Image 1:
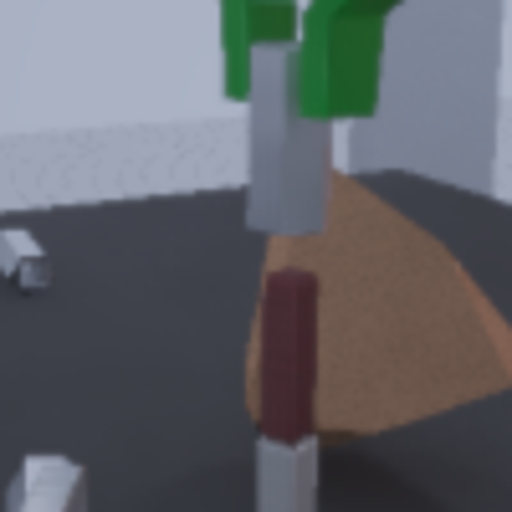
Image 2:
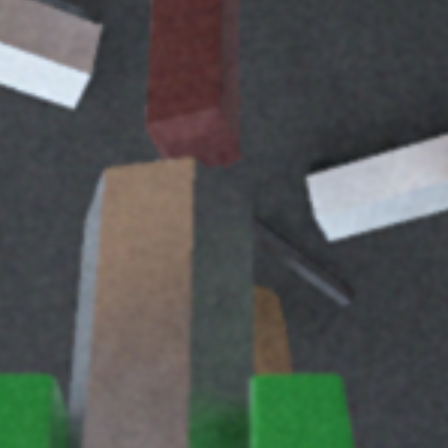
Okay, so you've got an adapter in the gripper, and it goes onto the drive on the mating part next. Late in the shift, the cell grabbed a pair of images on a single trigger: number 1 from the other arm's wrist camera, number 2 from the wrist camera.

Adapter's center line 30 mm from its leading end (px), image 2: (158, 446)
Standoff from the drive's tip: 9.6 mm
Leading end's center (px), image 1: (289, 226)
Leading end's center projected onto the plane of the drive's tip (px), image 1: (288, 267)
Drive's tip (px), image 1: (291, 271)
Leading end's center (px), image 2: (167, 209)
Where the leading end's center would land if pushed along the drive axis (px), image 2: (169, 146)
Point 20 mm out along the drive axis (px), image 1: (293, 183)
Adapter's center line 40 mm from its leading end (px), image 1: (294, 47)
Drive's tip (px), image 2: (193, 154)
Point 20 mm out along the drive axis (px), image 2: (190, 291)

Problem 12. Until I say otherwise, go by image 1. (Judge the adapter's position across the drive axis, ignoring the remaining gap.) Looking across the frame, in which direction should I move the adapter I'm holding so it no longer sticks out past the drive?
To the right.

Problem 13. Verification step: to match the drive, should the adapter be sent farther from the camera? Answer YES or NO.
NO

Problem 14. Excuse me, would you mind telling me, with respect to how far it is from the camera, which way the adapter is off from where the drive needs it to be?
Too far from the camera

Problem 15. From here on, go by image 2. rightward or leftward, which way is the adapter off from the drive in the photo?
leftward
